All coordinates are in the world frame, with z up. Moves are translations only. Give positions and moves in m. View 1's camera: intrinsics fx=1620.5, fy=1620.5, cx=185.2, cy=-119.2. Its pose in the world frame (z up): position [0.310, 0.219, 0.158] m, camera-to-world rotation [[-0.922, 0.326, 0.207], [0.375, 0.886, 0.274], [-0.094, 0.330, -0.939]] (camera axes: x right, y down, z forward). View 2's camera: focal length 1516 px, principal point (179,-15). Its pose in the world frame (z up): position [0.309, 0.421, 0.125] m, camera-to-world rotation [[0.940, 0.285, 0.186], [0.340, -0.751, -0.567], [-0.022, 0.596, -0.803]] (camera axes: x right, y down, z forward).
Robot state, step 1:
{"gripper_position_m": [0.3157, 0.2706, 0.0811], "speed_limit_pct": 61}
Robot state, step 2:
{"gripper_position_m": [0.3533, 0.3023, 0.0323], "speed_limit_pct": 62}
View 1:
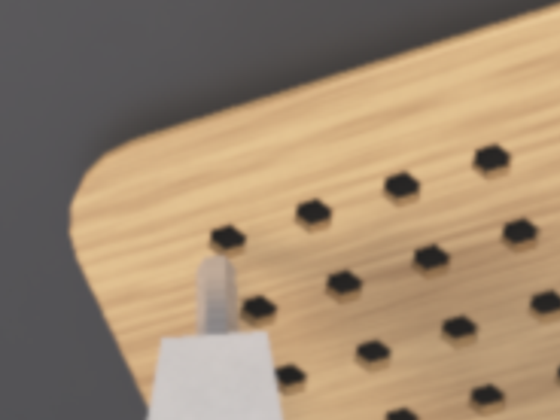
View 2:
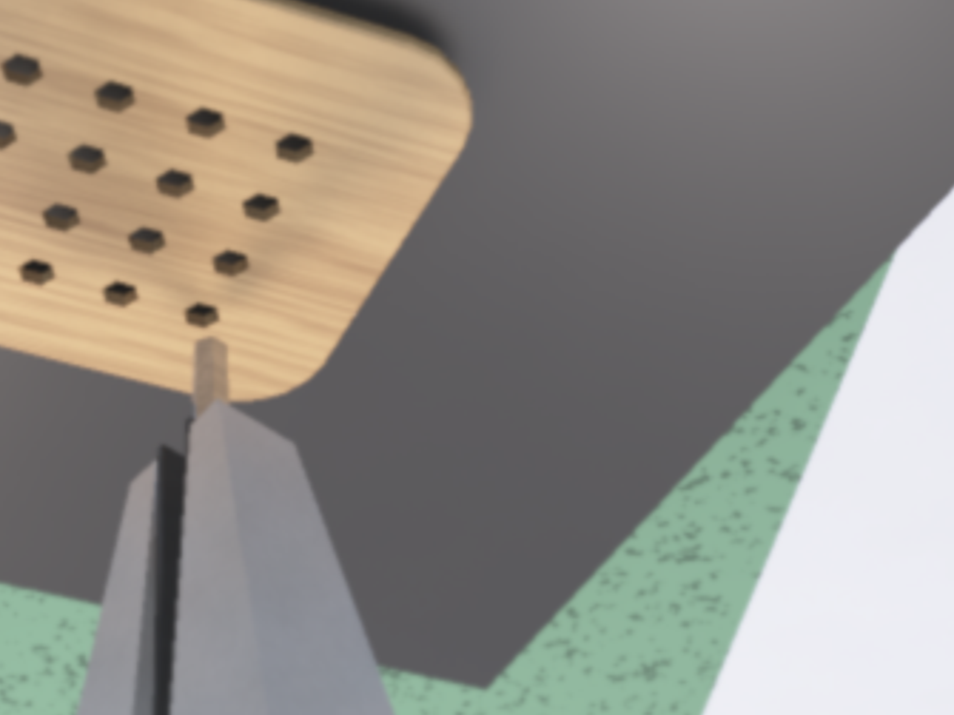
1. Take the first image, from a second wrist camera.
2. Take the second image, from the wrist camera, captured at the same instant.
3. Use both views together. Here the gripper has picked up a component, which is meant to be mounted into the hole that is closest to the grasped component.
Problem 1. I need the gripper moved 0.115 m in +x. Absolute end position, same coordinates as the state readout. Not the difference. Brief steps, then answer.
Now at [0.3533, 0.3023, 0.0323]
Move by [0.1150, 0.0000, 0.0000]
x: 0.3533 + 0.1150 = 0.4683
y: 0.3023 + 0.0000 = 0.3023
z: 0.0323 + 0.0000 = 0.0323
Answer: [0.4683, 0.3023, 0.0323]
